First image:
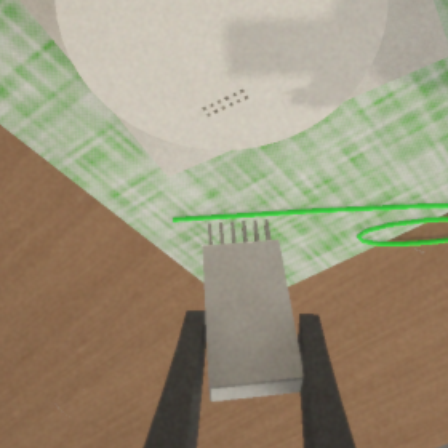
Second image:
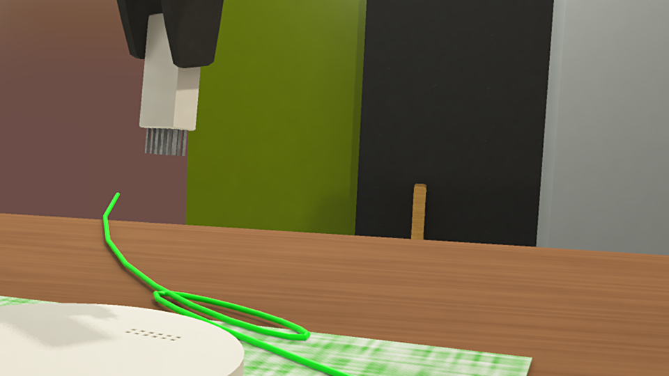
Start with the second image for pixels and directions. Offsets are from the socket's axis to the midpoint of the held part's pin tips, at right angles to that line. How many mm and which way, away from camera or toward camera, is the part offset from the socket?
4 mm away from the camera.

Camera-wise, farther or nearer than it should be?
Farther

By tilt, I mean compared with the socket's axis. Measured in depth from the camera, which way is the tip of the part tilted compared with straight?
Toward the camera

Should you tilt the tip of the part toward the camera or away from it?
away

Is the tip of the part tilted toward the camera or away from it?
toward

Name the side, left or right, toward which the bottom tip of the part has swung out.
left

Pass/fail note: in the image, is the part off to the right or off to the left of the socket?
Off to the right
